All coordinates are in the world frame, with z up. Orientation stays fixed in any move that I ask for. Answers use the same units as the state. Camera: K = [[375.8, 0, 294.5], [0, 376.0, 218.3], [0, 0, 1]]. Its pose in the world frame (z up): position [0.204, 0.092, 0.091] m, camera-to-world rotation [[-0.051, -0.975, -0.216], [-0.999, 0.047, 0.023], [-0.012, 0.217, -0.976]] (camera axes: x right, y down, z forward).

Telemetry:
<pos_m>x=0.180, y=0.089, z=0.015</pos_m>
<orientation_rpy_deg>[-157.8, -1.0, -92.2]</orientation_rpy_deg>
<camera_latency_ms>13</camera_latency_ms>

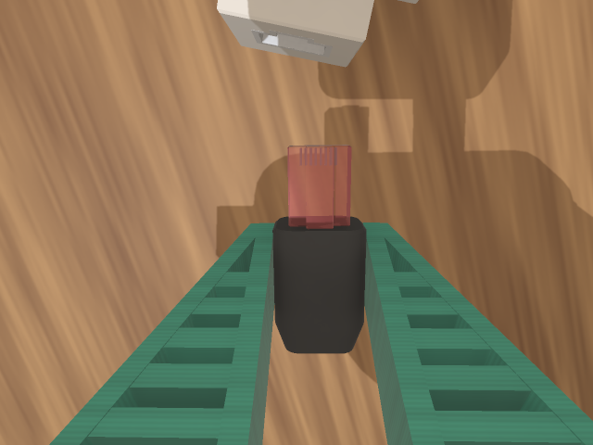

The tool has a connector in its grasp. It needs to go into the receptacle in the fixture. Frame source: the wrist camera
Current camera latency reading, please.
13 ms
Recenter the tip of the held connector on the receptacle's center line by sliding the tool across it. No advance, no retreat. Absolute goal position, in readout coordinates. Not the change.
x=0.182, y=0.097, z=0.014
